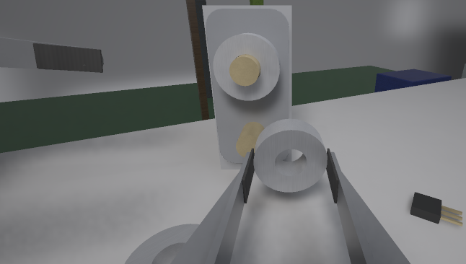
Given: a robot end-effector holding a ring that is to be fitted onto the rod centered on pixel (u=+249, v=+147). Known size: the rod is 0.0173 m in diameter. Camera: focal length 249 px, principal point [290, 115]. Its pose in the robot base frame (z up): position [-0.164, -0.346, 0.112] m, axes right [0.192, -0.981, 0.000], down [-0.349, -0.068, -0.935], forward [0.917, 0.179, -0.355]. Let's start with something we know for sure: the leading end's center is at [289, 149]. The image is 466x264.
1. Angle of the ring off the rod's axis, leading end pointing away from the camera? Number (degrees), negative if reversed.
-2

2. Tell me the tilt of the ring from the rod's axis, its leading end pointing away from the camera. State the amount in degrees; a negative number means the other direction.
-2

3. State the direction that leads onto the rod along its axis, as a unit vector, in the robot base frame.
[0.98, 0.19, 0.00]

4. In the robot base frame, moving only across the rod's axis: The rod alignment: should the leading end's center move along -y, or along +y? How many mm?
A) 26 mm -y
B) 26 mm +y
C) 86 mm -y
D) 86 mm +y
B

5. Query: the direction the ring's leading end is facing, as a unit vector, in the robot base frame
[0.97, 0.25, 0.05]

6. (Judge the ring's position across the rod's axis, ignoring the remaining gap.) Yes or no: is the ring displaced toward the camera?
Yes

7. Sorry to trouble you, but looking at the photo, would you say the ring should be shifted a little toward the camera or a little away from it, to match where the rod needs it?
away

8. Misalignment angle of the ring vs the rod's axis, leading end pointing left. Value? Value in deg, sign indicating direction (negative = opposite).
4

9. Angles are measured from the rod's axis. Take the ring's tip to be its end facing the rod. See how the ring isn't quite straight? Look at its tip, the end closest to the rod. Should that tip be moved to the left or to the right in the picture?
Right

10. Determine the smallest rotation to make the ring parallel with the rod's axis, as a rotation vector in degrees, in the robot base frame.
[-1, 3, -4]

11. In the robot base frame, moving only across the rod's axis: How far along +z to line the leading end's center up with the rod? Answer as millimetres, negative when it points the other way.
-5

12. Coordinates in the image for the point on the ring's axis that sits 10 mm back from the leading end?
[290, 158]

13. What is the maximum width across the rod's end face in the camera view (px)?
26 px

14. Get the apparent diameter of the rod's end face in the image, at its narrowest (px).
23 px

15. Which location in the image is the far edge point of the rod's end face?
[247, 158]

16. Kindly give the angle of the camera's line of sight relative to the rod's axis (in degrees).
29°

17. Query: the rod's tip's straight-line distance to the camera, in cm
16.7 cm

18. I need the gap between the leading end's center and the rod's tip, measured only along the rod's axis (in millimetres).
12 mm

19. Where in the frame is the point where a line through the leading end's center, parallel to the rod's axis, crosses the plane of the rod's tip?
[289, 140]
